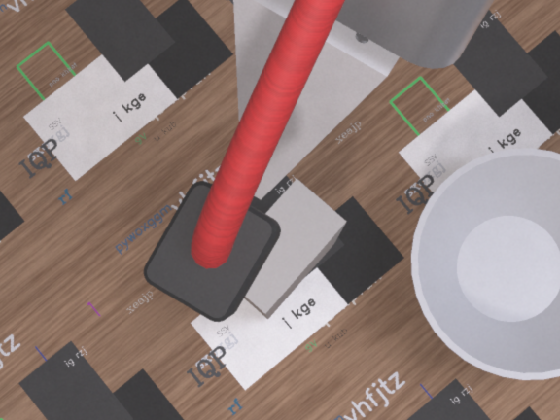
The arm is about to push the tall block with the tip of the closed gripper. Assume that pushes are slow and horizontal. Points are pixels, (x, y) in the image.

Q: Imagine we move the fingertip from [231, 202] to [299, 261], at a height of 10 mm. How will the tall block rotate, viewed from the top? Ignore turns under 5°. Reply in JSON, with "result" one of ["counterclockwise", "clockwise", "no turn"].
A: {"result": "clockwise"}
